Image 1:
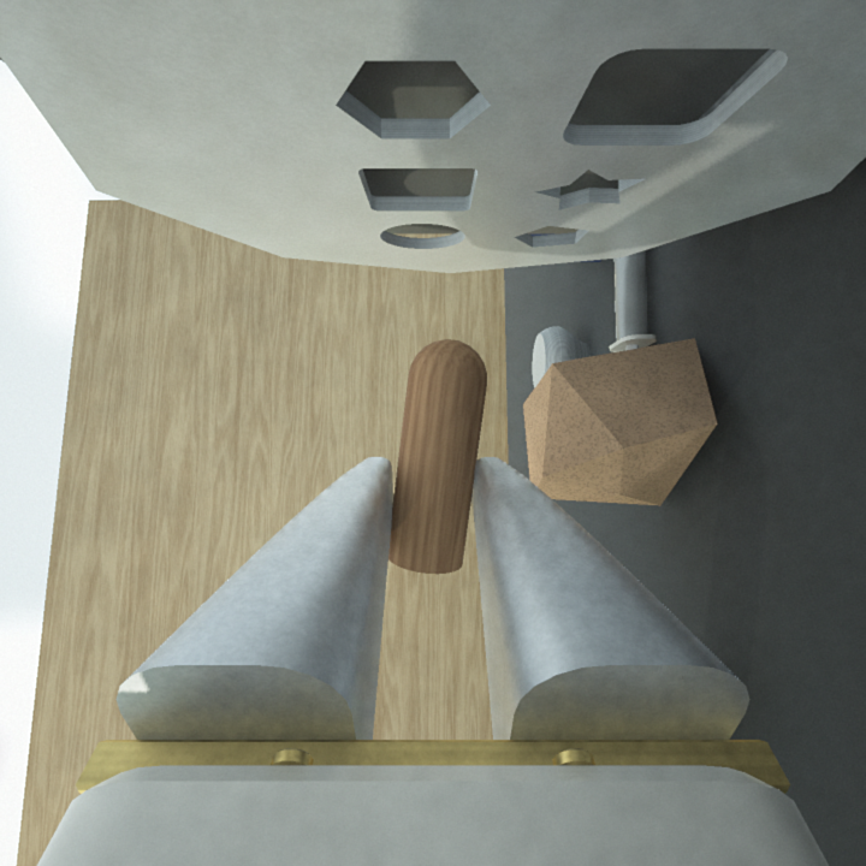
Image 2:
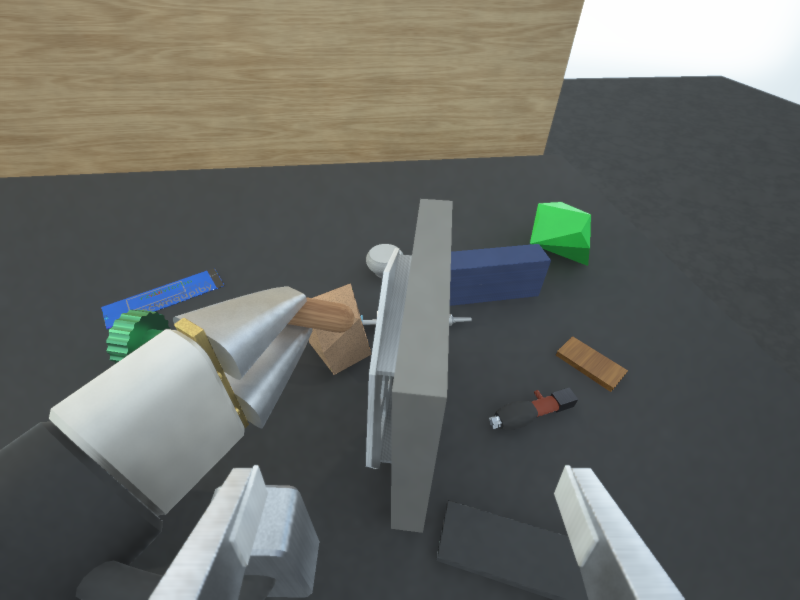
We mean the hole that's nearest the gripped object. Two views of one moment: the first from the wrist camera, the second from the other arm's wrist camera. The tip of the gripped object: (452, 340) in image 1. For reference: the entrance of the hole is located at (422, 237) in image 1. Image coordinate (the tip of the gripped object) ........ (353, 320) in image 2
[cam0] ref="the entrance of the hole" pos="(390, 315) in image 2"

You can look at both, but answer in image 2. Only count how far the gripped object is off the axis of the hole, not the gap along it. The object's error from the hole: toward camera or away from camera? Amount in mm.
Away from camera, 4.8 mm.

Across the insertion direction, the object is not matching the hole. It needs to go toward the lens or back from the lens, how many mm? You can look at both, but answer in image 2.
Toward the lens, 4.8 mm.

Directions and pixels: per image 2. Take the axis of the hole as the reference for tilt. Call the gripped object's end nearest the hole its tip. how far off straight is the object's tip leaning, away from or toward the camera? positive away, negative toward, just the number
+5°

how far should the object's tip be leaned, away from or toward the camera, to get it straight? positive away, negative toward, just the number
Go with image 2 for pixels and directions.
-5°

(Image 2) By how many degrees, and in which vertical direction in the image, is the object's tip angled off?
5° down

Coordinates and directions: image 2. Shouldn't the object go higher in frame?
Yes

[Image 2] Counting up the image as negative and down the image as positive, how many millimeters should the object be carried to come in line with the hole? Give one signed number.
-5.8 mm
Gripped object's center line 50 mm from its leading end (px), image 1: (427, 534)
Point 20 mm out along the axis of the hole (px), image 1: (422, 320)
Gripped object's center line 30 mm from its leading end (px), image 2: (309, 312)
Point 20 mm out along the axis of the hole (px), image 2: (360, 312)
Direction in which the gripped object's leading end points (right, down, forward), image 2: [0.98, 0.17, 0.02]
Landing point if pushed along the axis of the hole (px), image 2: (390, 324)
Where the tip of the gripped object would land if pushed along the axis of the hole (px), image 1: (453, 236)

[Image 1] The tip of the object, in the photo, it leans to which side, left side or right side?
right

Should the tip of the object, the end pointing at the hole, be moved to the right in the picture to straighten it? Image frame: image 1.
No
